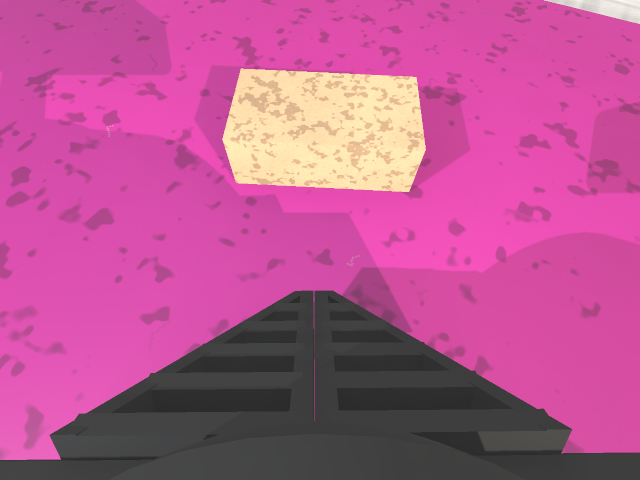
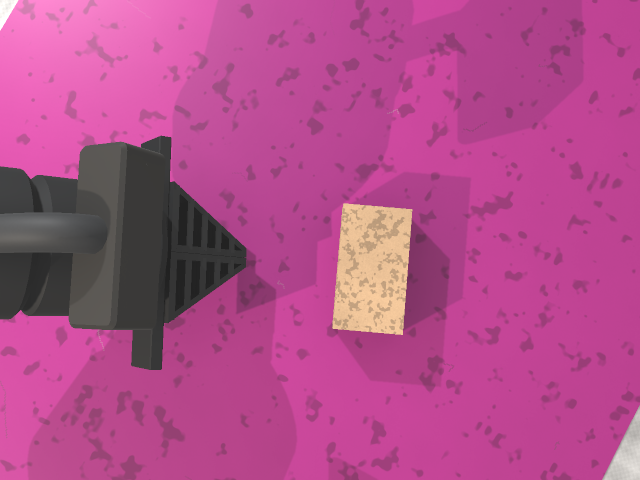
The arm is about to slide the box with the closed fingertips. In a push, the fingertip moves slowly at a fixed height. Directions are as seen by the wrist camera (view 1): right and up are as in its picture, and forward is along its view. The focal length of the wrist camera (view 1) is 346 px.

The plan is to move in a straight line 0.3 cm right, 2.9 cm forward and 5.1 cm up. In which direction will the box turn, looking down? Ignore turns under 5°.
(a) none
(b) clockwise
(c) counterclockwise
a

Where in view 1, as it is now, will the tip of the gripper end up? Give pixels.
(325, 143)

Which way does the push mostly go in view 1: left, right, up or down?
up

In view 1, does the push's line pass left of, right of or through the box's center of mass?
Through it
